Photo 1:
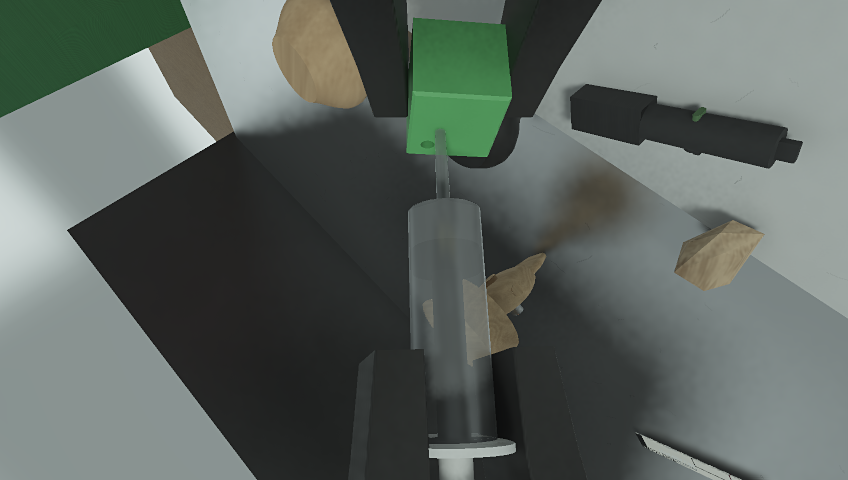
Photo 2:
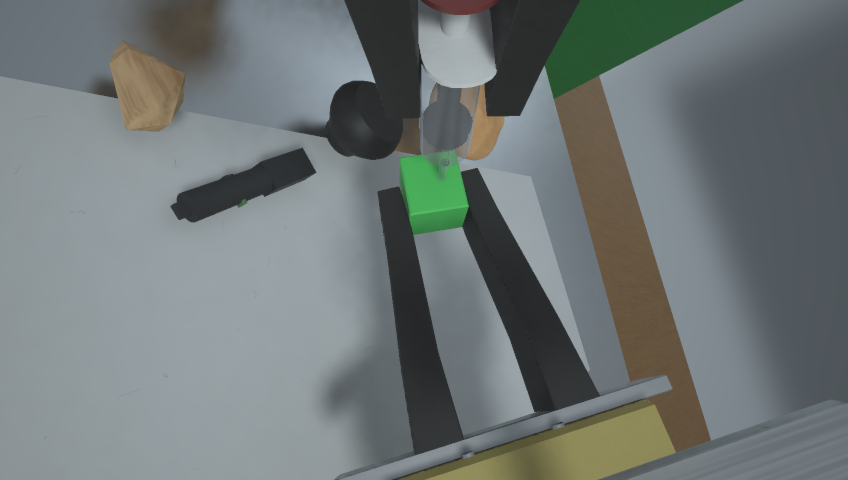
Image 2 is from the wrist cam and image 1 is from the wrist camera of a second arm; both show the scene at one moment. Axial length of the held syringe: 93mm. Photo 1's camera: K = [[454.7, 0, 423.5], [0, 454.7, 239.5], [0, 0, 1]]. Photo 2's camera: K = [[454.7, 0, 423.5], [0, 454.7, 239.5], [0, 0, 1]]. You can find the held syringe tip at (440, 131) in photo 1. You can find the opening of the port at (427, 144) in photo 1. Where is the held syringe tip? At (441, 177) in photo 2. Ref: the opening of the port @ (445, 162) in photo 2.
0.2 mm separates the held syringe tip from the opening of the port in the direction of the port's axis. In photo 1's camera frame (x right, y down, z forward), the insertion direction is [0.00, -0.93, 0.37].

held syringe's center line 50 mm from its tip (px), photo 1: (448, 317)
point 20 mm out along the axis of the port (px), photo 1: (428, 208)
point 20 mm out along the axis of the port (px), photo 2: (449, 136)
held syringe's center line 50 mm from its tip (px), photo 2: (448, 98)
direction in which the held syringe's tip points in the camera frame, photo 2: [-0.01, 0.37, 0.93]
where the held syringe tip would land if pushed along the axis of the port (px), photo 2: (441, 177)
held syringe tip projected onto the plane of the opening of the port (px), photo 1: (440, 130)
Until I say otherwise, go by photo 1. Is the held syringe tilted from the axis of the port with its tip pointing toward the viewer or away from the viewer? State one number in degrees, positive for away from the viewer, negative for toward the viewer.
-3
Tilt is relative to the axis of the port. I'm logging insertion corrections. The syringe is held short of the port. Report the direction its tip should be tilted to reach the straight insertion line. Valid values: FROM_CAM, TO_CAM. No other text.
FROM_CAM
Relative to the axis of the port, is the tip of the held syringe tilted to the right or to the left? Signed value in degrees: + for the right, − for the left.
-1
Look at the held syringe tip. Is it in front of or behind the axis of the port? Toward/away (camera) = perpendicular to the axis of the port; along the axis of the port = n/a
in front
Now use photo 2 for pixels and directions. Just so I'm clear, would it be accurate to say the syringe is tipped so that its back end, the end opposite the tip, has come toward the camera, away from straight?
No
